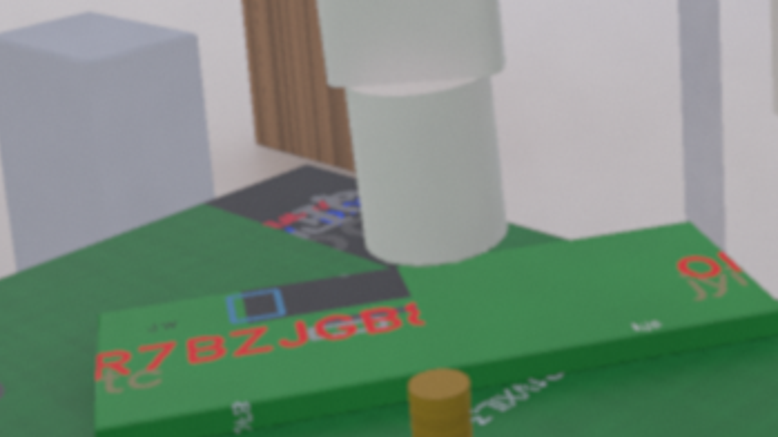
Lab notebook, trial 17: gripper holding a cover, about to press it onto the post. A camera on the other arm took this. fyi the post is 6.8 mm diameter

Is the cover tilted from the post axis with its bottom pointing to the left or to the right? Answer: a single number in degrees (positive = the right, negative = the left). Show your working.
Bottom at [436, 236]
20 mm back along its center line: [416, 61]
If it were straight, that would be at [423, 59]
The difference has a component of 8.0 px to the left
At about 9.46 px/mm, that's 8.0 / 9.46 = 0.8 mm
Its top leans asin(0.8 / 20) = 2° that way, so its bottom points to the right
Answer: 2

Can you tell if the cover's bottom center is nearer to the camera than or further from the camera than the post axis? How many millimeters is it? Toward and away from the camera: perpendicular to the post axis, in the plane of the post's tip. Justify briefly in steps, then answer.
Bottom at [436, 236], post at [438, 383]
Gap along the axis ≈ 18.0 mm
Pushed straight on, it lands at [447, 387]
Its miss has a component of 4.2 px nearer to the camera
Scale that way ≈ 4.35 px/mm
Offset = 4.2 / 4.35 = 1.0 mm
Answer: 1.0 mm nearer
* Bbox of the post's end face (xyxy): [408, 369, 468, 398]
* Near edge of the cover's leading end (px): [439, 266]
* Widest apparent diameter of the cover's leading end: 142 px
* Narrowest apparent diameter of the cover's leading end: 57 px
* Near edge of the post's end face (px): [439, 398]
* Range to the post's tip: 16.4 cm
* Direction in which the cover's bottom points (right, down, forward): [0.10, 0.97, 0.23]
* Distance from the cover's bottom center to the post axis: 1.4 mm
